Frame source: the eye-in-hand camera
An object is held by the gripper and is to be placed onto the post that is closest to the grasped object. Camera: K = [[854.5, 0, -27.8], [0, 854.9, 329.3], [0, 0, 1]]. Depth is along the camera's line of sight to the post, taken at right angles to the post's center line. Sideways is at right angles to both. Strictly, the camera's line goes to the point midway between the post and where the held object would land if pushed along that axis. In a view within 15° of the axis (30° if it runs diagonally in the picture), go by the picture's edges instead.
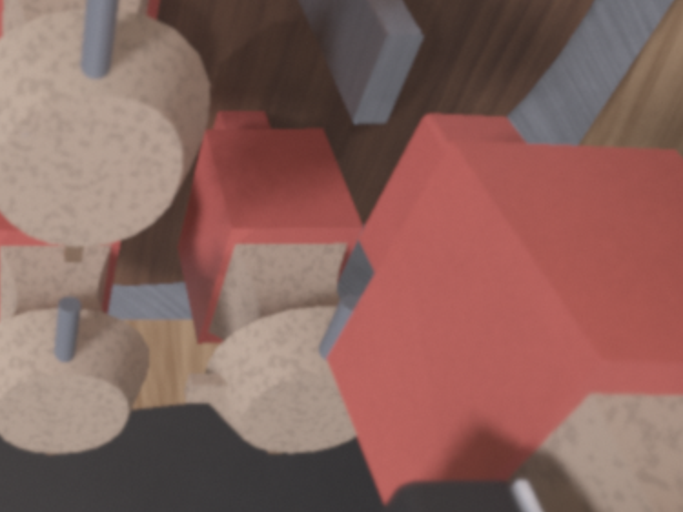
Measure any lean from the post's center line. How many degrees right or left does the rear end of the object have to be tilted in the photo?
3° left.
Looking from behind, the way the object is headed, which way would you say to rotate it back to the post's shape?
Counterclockwise.
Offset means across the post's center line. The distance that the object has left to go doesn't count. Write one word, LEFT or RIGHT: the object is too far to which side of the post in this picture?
LEFT
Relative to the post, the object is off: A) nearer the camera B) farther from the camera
B
